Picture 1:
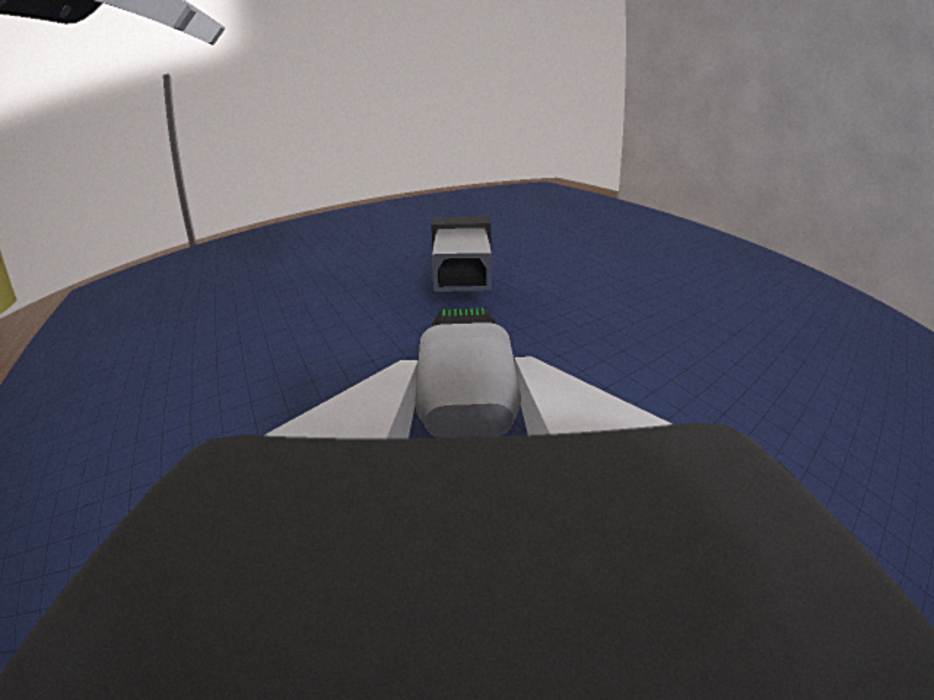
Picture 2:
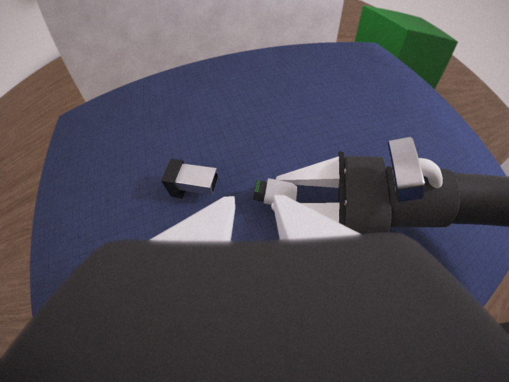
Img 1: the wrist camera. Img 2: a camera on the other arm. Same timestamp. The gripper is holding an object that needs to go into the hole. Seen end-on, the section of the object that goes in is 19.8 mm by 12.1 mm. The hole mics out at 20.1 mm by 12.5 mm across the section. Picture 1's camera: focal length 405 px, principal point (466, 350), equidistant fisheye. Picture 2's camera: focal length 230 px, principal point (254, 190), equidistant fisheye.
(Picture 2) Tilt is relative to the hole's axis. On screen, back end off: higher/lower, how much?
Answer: Lower, 2°
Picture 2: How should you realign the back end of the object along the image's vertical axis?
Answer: Tilt it up
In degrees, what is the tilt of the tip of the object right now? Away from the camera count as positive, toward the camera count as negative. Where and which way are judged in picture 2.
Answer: -5°
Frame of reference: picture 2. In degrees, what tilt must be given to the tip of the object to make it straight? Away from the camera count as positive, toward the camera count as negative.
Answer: +5°
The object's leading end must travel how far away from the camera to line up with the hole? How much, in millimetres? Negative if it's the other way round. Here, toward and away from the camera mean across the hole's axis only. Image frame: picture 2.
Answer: -1.1
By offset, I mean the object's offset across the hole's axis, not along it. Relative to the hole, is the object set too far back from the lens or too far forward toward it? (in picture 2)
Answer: Too far back from the lens, 1.1 mm.
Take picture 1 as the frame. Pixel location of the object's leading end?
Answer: (463, 324)
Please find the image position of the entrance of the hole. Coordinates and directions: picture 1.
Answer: (462, 272)
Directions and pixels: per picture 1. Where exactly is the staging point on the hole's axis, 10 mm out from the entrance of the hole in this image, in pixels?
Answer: (462, 281)
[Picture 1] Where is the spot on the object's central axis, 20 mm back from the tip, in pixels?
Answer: (465, 364)
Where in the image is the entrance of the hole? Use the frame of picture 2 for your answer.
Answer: (214, 181)
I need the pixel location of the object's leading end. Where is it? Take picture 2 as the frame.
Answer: (254, 188)
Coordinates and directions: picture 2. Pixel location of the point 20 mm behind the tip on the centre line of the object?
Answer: (274, 192)
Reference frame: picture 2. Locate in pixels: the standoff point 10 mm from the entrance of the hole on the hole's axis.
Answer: (223, 183)
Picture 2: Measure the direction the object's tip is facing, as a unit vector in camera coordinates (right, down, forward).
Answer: [-0.98, -0.19, 0.02]
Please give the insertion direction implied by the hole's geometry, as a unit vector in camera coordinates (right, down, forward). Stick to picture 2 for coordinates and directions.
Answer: [-0.98, -0.15, 0.11]
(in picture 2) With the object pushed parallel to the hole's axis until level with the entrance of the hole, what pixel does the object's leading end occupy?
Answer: (214, 182)
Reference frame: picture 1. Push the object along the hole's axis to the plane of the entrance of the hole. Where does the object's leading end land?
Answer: (462, 275)
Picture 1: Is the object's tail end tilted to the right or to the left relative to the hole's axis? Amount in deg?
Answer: Right, 1°
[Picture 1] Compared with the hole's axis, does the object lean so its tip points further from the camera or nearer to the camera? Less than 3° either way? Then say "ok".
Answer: Nearer
